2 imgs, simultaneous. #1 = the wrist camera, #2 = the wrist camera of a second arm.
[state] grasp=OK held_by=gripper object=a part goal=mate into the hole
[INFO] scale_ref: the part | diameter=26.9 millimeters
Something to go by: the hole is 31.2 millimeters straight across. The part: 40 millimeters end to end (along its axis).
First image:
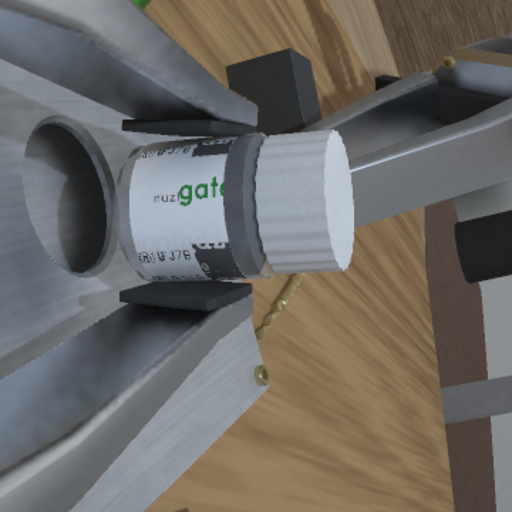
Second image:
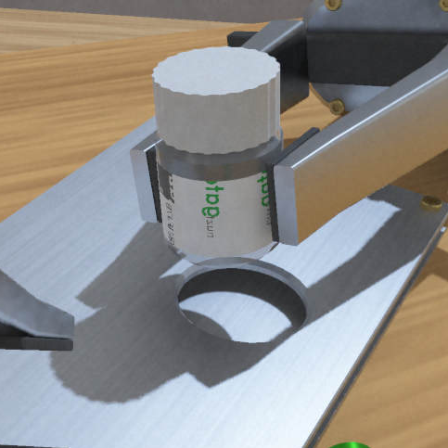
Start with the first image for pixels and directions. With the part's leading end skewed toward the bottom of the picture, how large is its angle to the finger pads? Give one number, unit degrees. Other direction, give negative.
6.1
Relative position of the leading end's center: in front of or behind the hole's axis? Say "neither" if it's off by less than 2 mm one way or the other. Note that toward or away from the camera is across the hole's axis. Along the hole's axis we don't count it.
neither
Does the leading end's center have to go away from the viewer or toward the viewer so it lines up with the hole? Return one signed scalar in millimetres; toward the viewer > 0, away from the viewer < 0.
0.8
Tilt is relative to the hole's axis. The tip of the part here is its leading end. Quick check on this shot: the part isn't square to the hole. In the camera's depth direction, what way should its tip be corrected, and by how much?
Away from the camera, 2.8°
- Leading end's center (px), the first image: (141, 213)
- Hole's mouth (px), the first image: (74, 195)
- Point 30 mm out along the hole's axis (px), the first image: (204, 162)
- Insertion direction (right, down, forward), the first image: [-0.95, 0.22, 0.22]
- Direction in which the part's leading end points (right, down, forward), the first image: [-0.98, 0.08, 0.17]
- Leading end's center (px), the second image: (223, 240)
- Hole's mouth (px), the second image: (243, 297)
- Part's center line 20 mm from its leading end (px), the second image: (219, 160)
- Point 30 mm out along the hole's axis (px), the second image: (261, 185)
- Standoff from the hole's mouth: 13.8 mm
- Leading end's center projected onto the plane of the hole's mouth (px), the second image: (216, 289)
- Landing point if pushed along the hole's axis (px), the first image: (84, 227)
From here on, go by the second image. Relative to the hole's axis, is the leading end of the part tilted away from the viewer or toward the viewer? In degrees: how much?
0.5° toward
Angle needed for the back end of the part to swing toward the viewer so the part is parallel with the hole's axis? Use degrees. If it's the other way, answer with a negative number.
0.5
